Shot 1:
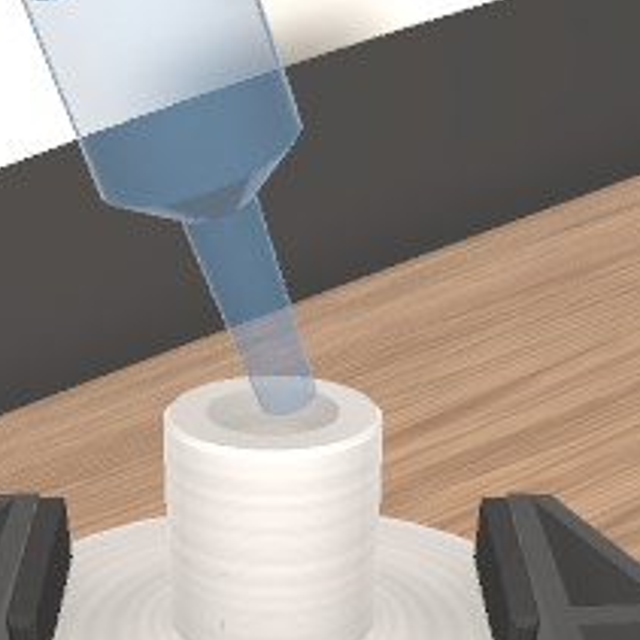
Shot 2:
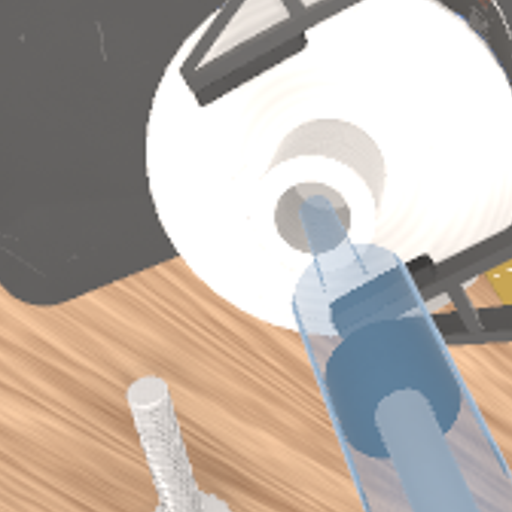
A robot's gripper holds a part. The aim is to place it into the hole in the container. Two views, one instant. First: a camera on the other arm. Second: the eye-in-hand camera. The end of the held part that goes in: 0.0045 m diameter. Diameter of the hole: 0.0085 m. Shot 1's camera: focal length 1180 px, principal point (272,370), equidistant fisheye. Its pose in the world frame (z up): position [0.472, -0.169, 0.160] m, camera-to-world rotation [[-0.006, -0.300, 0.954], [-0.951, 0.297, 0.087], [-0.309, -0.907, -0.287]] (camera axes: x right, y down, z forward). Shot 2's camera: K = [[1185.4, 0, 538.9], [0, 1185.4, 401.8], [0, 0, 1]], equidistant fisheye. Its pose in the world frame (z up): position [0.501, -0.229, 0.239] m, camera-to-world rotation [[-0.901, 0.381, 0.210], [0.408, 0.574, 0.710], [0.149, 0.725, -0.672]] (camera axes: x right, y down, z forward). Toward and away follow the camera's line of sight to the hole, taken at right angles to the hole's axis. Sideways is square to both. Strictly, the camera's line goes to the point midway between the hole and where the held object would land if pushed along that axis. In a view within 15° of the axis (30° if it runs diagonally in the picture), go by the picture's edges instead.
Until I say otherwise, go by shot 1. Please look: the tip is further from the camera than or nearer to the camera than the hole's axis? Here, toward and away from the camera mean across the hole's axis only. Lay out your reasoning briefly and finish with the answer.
Shot 1: tip at (289,398), hole at (272,409)
Shot 2: tip at (315,209), hole at (312,218)
Let g be the gap along the axis, d the offset away from shot 1's camera, and s the offset to the right in shot 1
s ≈ 1.0 mm
In shot 1 it looks 0.7 mm out along the axis: 0.93 g + 0.36 d = 0.7
In shot 2 it looks 0.0 mm across the axis (right is positive): -0.67 d - 0.75 s = 0.0
Solving: g = 1.2 mm, d = -1.1 mm
So: Nearer

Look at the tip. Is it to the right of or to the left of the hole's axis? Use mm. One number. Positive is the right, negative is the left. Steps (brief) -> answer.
Tip at (289,398), hole at (272,409)
Gap along the axis ≈ 1.2 mm
Pushed straight in, it lands at (289,416)
Its miss has a component of 16.1 px to the right
Scale that way ≈ 16.02 px/mm
Offset = 16.1 / 16.02 = 1.0 mm
So: 1.0

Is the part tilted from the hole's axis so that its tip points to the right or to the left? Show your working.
Tip at (289,398)
20 mm back along its center line: (179,102)
If it were straight, that would be at (290,70)
The difference has a component of 107.9 px to the left
At about 17.95 px/mm, that's 107.9 / 17.95 = 6.0 mm
Its rear end leans asin(6.0 / 20) = 17° that way, so its tip points to the right
So: Right

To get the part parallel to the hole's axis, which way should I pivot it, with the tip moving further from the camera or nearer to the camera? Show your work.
If it were straight, the part would be seen about 70° from end-on
It's seen about 58° from end-on
Its rear end leans 70 - 58 = 12° nearer to the camera, so its tip points further from the camera
So: Nearer
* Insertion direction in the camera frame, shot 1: [0.00, 0.94, 0.33]
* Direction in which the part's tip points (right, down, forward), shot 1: [0.30, 0.81, 0.50]
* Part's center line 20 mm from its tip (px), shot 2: (360,315)
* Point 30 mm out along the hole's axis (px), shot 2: (267,345)
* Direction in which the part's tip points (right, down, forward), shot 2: [-0.36, -0.62, 0.70]
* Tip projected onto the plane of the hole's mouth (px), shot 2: (316,205)
